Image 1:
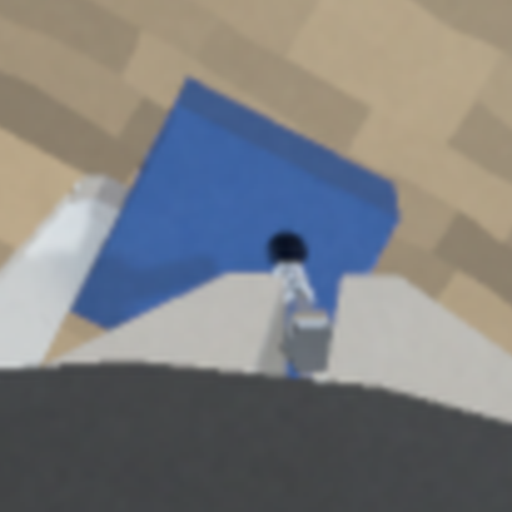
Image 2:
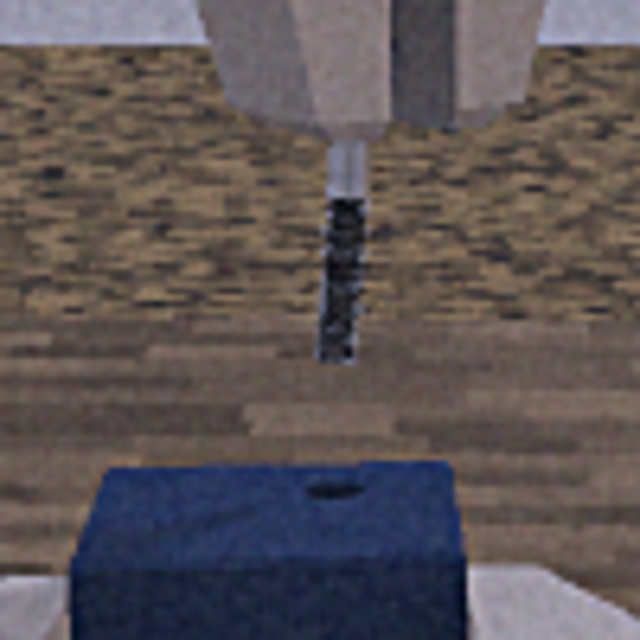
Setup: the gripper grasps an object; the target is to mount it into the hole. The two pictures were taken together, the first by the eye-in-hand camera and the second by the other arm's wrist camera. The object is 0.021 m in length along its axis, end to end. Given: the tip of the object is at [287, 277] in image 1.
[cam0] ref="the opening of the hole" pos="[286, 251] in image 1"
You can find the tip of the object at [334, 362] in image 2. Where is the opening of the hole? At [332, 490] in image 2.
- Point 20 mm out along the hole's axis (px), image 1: [281, 312]
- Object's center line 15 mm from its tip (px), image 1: [305, 325]
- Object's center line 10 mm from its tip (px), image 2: [347, 212]
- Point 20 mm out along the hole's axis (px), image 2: [325, 195]
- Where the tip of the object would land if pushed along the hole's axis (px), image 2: [337, 490]
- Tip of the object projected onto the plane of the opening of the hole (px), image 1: [289, 252]

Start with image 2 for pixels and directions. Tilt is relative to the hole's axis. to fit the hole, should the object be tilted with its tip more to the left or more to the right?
right

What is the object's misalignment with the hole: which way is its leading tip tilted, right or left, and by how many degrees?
Left, 6 degrees

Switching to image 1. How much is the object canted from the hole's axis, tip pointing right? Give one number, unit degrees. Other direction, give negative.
-7
